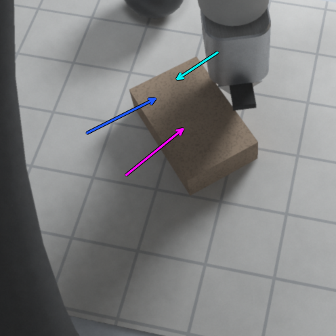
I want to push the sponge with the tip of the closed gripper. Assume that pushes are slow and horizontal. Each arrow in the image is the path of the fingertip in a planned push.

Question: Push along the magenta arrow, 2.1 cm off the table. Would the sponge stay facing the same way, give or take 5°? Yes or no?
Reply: Yes
